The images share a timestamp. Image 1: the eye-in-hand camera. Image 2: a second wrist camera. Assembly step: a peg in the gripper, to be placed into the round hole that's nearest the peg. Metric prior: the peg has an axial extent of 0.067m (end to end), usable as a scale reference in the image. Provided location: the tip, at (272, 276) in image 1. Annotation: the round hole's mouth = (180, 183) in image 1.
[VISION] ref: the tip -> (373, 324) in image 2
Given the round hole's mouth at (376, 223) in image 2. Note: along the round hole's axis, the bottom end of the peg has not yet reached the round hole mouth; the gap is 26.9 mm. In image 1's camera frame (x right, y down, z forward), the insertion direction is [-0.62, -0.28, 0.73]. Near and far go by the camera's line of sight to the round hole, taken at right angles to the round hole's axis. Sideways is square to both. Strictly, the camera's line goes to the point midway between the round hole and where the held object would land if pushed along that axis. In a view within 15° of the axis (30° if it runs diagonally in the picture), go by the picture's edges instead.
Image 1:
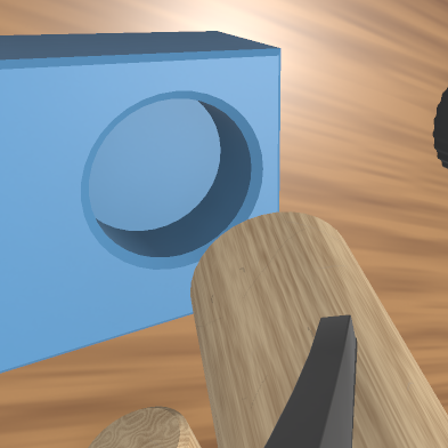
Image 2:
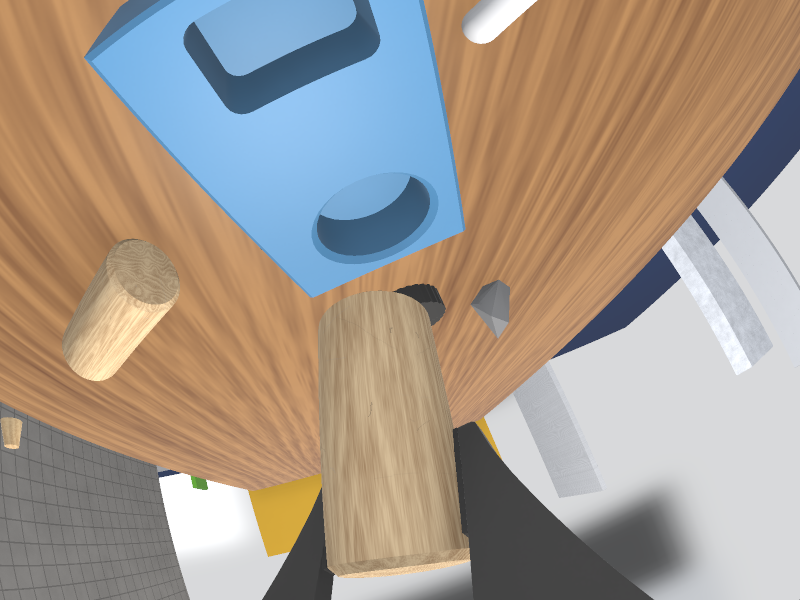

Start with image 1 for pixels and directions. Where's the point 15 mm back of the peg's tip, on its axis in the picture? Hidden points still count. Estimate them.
(291, 326)

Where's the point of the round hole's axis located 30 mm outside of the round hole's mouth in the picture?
(245, 232)

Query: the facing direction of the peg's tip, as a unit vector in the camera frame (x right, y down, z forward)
[-0.36, -0.45, 0.82]

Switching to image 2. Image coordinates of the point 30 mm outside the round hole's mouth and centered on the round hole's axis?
(412, 306)

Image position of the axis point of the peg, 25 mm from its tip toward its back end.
(382, 401)

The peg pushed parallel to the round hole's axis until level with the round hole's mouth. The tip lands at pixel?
(347, 251)

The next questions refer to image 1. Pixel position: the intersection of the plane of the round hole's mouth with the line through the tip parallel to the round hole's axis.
(213, 227)

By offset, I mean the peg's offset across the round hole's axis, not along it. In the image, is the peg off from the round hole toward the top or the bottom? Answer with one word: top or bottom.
bottom

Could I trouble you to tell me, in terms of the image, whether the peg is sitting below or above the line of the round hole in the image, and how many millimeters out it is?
Below, 3.1 mm

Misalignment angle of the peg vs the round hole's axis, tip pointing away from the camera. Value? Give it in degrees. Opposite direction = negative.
+5

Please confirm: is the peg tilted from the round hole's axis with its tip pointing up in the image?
Yes

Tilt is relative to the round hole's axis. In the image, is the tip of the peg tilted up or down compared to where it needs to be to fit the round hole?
up

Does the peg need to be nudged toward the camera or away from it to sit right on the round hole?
Toward it

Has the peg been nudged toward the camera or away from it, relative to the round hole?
Away from it

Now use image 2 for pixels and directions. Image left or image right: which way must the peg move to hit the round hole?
Image right

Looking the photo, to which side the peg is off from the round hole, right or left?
Left

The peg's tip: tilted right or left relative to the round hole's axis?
Right
